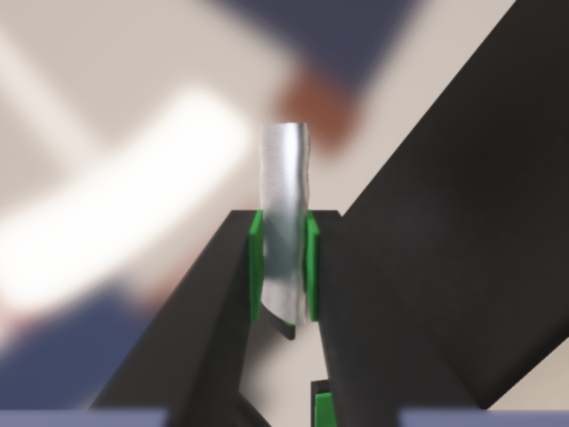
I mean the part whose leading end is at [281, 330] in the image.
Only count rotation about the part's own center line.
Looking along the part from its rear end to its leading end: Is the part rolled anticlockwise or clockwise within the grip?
anticlockwise
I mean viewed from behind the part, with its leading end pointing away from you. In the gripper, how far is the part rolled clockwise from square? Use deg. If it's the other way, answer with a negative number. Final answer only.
-30.6
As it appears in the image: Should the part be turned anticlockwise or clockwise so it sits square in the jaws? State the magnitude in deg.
30.6° clockwise
